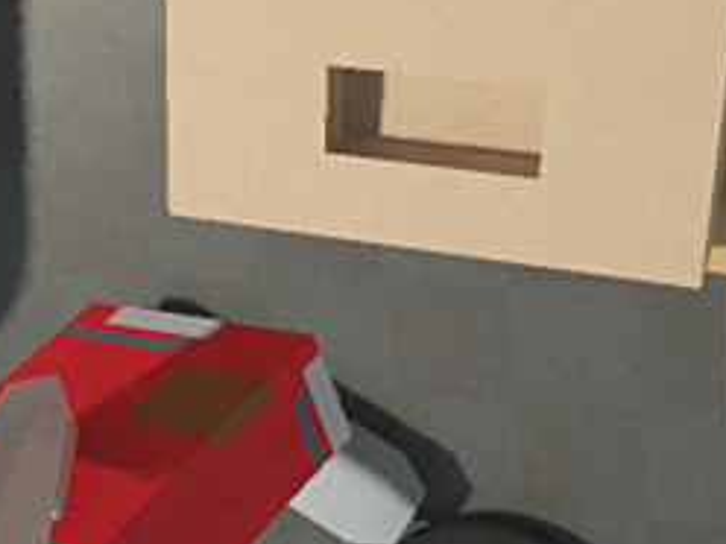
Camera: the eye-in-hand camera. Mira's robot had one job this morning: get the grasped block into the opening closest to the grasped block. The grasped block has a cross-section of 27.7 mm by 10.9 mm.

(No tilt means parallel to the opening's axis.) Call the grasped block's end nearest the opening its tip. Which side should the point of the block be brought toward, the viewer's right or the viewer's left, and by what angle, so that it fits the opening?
The viewer's left, 17°
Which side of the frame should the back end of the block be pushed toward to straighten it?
Right
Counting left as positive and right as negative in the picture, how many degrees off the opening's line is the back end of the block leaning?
17°
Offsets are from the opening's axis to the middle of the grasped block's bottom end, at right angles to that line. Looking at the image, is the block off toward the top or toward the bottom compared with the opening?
It's off toward the top of the image.
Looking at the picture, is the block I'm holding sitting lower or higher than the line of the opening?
higher
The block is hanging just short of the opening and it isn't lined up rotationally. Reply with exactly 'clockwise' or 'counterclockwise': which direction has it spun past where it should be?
counterclockwise
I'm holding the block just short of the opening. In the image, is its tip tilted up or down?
Up
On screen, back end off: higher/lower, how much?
Lower, 16°
